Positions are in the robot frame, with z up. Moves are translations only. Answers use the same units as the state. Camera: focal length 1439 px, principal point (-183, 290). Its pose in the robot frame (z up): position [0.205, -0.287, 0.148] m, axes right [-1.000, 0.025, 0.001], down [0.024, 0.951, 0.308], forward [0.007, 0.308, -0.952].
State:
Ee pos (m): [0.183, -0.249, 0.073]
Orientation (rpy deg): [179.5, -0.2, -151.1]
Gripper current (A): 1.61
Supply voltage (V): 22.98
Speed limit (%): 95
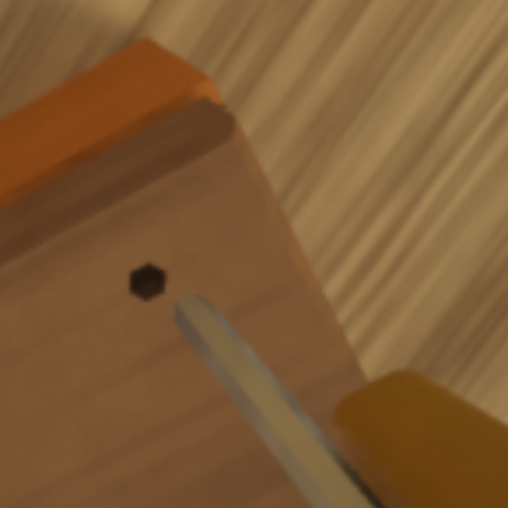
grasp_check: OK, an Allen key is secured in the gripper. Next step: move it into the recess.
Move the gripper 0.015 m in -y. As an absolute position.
[0.183, -0.264, 0.073]
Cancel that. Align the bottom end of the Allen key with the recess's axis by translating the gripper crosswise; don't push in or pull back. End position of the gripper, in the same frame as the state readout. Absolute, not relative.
[0.184, -0.248, 0.073]
